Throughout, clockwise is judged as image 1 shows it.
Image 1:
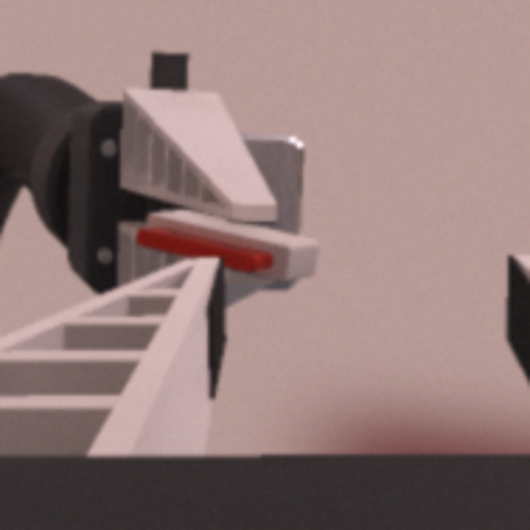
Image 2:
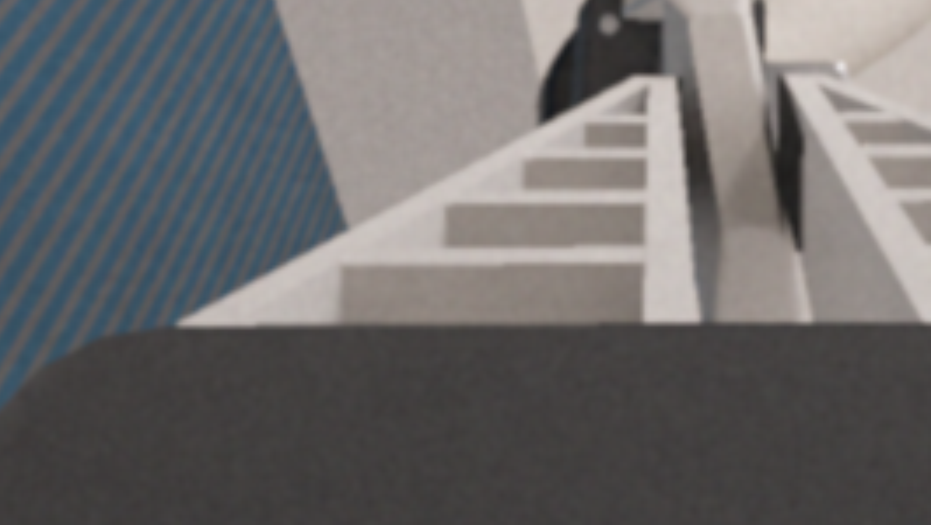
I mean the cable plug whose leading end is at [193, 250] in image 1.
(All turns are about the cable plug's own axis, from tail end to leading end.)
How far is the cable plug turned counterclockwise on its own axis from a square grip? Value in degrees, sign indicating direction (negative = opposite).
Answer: -7

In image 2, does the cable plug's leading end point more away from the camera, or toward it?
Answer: away

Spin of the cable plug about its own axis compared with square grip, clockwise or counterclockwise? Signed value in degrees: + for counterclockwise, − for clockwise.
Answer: -7
